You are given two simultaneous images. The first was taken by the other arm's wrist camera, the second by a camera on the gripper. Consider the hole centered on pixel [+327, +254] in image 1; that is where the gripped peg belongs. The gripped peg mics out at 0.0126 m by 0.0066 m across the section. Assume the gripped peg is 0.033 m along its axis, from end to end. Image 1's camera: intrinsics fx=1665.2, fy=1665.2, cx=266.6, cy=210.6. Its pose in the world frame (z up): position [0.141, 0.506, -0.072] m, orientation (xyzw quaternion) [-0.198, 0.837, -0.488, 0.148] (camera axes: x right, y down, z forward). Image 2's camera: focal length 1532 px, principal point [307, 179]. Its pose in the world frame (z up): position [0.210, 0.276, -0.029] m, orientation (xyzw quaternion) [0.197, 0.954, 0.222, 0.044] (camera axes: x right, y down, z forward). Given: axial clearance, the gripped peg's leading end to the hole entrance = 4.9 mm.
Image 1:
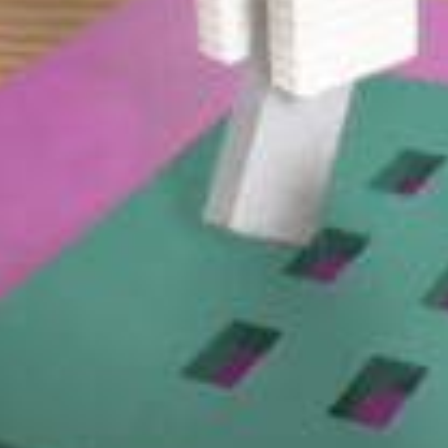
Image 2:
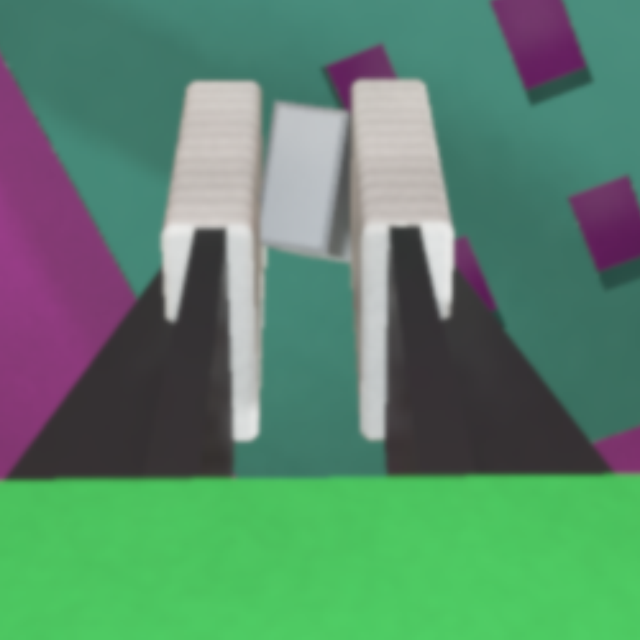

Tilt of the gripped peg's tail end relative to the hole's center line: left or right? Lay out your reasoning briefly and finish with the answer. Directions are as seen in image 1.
Leading end at [254, 236]
10 mm back along its center line: [275, 160]
If it were straight, that would be at [250, 166]
The difference has a component of 25.2 px right
At about 7.9 px/mm, that's 25.2 / 7.9 = 3.2 mm
Its tail end leans asin(3.2 / 10) = 19° that way, so its leading end points left
So: Right

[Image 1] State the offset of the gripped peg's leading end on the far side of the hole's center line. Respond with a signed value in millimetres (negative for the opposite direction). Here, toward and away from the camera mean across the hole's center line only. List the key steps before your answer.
Image 1: leading end at [254, 236], hole at [327, 254]
Image 2: leading end at [342, 202], hole at [374, 107]
Let g be the gap along the axis, d the offset away from image 1's camera, and s the offset to the right in image 1
s ≈ -9.3 mm
In image 1 it looks 2.8 mm out along the axis: 0.86 g + 0.5 d + 0.01 s = 2.8
In image 2 it looks 9.8 mm out along the axis: 0.4 g - 0.64 d - 0.66 s = 9.8
Solving: g = 4.9 mm, d = -2.7 mm
So: -2.7

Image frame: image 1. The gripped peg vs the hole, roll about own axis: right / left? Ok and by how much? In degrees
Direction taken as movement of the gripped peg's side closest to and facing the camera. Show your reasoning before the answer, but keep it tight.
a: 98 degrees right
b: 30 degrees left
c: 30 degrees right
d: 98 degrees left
Across its leading end, its midline runs from [218, 227] to [290, 244]
Matched to the hole, that would run from [235, 233] to [273, 238]
So it's rolled about 30° left
So: b

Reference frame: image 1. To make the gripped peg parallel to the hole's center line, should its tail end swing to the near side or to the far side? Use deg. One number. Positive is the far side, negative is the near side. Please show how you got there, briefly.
If it were straight, the gripped peg would be seen about 60° from end-on
It's seen about 87° from end-on
Its tail end leans 87 - 60 = 27° to the far side, so its leading end points to the near side
So: -27

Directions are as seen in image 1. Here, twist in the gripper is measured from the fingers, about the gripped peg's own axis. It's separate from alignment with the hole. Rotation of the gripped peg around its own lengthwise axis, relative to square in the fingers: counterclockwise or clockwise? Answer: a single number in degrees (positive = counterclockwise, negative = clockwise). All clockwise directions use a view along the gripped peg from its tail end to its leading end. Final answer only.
-10
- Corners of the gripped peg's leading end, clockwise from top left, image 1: [206, 223], [278, 240], [302, 248], [229, 231]
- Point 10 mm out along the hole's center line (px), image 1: [324, 187]
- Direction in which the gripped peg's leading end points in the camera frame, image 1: [-0.26, 0.96, 0.04]
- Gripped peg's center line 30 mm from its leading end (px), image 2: [304, 179]
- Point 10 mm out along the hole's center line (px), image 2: [378, 146]
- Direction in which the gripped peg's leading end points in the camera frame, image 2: [0.14, 0.08, 0.99]
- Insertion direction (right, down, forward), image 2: [0.00, -0.44, 0.90]
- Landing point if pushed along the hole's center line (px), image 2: [341, 182]
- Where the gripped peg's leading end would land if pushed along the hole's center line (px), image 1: [257, 269]
